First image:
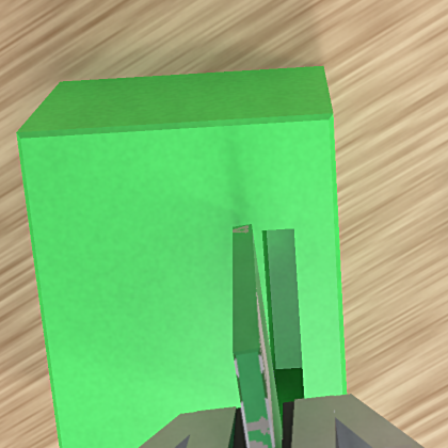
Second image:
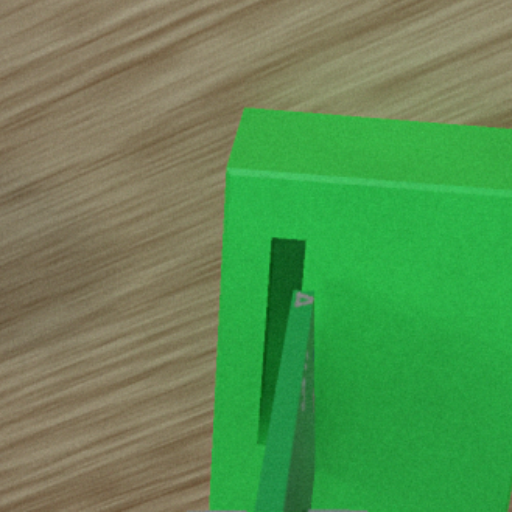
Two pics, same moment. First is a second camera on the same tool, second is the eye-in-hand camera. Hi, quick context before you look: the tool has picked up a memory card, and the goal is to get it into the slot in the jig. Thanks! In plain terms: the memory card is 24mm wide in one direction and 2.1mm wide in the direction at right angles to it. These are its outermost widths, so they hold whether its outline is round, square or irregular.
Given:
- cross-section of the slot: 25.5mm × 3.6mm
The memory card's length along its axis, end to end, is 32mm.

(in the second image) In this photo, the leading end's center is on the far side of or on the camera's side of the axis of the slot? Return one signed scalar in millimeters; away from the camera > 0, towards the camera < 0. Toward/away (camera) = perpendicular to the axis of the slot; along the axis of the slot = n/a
2.5
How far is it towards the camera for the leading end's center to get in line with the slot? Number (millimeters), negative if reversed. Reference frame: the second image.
2.5
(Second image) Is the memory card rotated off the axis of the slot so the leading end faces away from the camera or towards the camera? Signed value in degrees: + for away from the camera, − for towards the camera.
-7
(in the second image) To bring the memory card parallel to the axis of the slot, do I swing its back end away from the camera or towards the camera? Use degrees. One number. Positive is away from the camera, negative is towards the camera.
-7
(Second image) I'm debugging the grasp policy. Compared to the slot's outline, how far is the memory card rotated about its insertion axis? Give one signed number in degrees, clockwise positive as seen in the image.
-4°
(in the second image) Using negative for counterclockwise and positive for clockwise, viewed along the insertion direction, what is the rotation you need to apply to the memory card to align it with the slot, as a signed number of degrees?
+4°
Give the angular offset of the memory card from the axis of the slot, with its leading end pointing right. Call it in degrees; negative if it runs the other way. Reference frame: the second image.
3
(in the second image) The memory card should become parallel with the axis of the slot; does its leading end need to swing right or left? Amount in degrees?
3° left
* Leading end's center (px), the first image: (257, 328)
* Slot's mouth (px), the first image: (284, 332)
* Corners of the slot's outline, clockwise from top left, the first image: (261, 230), (294, 228), (306, 428), (275, 430)
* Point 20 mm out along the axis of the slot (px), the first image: (286, 443)
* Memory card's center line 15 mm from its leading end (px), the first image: (261, 393)
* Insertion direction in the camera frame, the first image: [-0.03, -0.24, 0.97]
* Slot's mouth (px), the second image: (280, 346)
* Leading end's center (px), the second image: (304, 384)
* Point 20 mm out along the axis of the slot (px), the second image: (268, 465)
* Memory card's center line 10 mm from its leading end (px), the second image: (295, 452)
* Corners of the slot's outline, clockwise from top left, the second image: (271, 237), (306, 240), (289, 446), (256, 444)
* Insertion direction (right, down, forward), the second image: [0.01, -0.34, 0.94]
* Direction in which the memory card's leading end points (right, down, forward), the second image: [0.08, -0.44, 0.89]
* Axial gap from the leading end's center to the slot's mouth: 3.2 mm
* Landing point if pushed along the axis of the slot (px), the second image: (305, 368)
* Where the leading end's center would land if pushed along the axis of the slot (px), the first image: (258, 314)
